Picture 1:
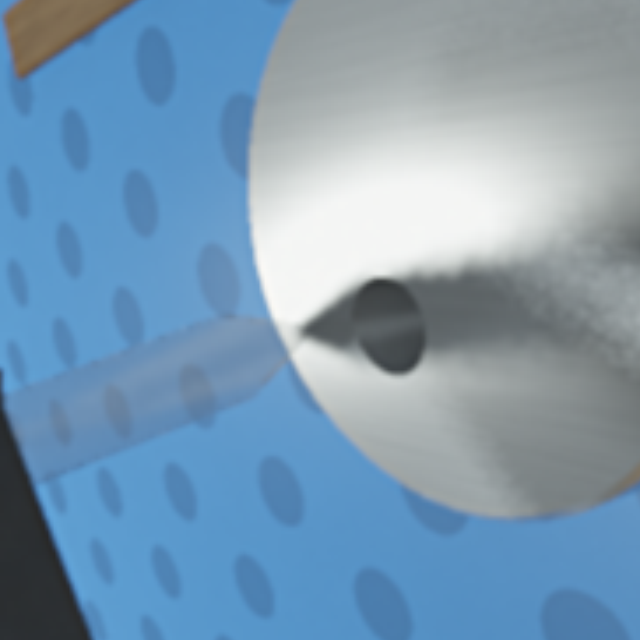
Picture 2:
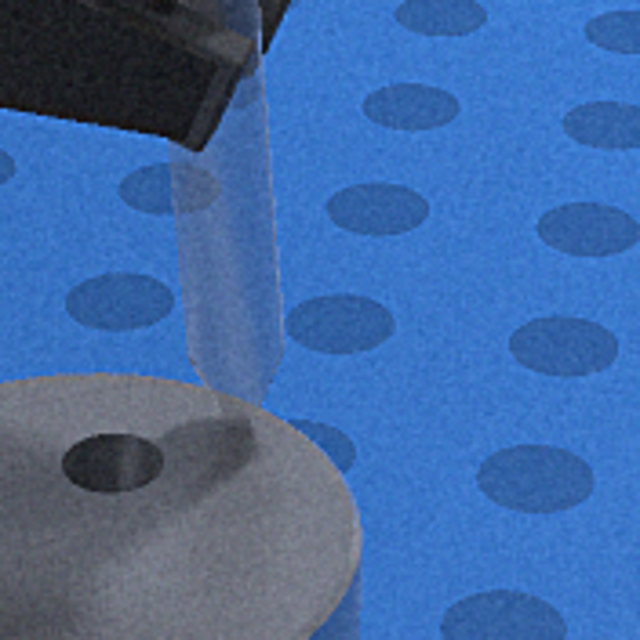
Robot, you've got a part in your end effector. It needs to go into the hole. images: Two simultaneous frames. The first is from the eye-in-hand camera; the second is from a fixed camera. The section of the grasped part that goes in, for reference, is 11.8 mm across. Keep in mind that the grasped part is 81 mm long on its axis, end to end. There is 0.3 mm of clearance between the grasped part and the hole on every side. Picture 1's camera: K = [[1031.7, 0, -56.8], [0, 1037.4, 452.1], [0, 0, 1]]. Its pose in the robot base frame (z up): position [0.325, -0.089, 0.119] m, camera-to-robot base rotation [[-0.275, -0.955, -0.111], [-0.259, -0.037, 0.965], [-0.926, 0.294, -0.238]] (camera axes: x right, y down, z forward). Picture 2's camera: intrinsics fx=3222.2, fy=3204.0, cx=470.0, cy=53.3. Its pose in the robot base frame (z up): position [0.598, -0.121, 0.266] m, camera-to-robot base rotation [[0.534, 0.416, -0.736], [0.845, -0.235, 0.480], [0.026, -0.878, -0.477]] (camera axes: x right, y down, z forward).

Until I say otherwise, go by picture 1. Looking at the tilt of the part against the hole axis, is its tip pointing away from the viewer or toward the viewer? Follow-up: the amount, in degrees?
away, 2.2°
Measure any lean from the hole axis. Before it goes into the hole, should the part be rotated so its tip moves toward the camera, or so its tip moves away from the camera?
It should be rotated so its tip moves toward the camera.
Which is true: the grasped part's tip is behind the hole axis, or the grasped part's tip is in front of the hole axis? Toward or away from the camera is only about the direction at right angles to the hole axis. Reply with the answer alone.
behind
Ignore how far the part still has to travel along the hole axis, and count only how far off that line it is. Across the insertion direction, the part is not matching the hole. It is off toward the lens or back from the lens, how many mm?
Back from the lens, 17.1 mm.
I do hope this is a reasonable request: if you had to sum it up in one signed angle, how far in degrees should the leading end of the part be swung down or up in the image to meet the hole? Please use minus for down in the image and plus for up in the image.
-3.0°
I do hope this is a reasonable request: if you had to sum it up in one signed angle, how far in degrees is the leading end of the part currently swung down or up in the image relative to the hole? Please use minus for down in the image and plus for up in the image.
+3.0°
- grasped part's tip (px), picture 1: [298, 332]
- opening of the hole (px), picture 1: [387, 326]
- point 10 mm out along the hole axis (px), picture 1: [316, 349]
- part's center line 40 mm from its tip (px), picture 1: [37, 432]
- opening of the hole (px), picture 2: [112, 462]
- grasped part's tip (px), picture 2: [242, 422]
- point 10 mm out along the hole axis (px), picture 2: [110, 394]
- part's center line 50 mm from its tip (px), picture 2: [211, 62]
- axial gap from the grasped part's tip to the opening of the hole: 0.2 mm
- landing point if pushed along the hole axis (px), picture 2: [242, 423]
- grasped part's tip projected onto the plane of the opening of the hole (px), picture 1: [299, 332]
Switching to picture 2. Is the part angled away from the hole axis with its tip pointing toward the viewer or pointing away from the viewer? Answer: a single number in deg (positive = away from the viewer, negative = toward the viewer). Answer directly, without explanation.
-1.3
